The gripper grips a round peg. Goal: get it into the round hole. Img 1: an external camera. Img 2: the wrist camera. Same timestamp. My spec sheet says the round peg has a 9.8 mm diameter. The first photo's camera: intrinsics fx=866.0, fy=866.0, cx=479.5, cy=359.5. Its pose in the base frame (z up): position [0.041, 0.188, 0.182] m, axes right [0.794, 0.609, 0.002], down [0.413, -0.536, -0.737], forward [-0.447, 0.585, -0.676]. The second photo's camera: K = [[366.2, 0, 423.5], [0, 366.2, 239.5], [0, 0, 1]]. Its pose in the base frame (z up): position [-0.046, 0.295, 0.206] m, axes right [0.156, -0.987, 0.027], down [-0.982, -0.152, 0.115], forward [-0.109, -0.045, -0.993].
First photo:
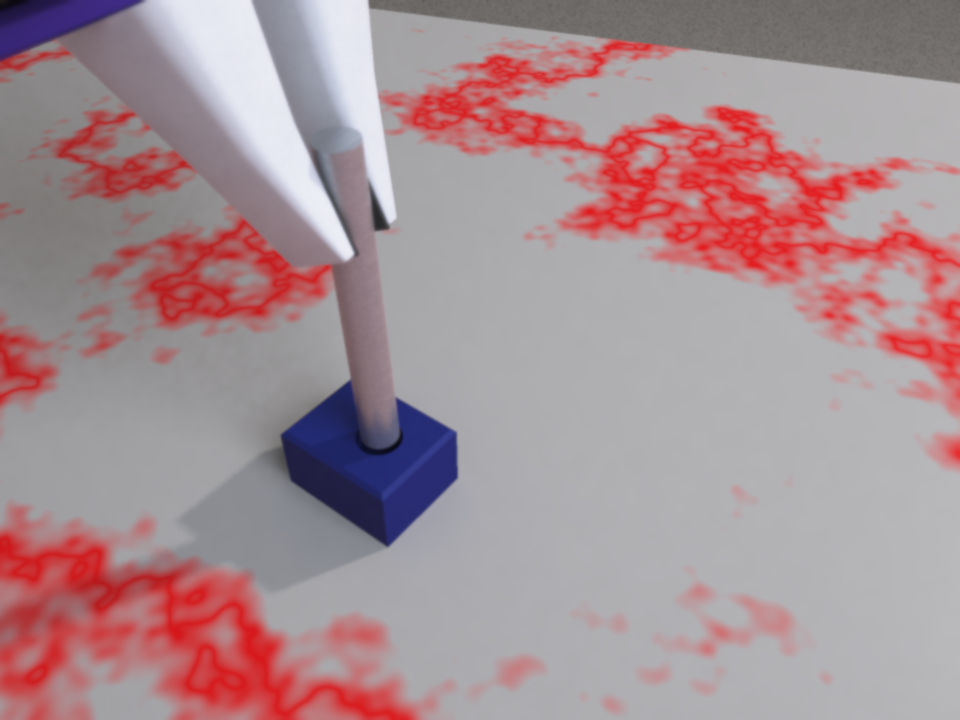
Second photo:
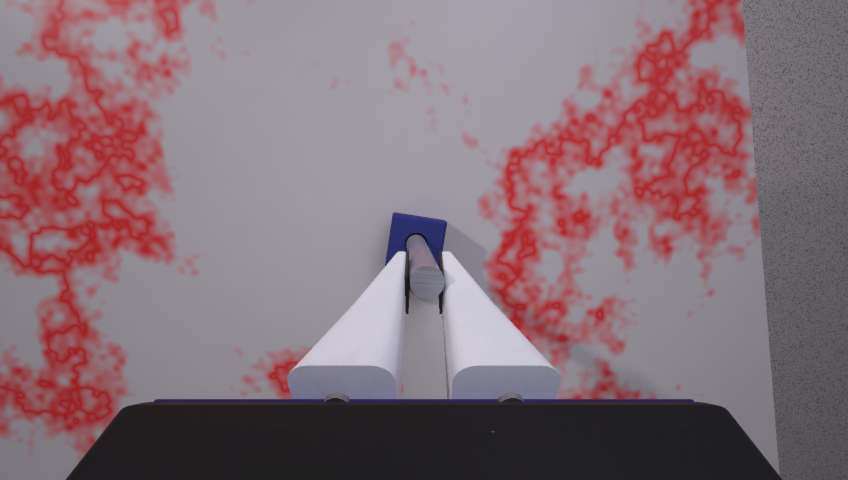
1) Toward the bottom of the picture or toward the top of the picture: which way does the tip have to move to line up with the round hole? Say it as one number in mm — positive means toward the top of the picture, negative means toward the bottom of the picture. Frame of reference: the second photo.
-0.3
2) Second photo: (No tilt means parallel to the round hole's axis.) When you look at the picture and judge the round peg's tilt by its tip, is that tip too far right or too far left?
The tip is too far left.
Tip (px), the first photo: [380, 433]
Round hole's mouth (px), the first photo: [379, 437]
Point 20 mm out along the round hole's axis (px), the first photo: [372, 380]
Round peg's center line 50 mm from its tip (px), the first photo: [357, 278]
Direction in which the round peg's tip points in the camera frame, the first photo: [0.02, 0.72, 0.70]
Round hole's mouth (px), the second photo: [416, 244]
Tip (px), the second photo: [416, 244]
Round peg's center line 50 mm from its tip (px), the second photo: [421, 261]
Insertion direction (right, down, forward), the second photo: [-0.03, -0.11, 0.99]
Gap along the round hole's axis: 1.4 mm
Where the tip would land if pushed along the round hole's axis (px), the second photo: [416, 243]
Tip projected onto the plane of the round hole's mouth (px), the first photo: [380, 437]
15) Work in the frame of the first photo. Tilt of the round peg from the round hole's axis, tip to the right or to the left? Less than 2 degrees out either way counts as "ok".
ok
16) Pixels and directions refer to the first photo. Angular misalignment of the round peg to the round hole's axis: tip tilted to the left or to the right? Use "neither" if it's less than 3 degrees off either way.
neither
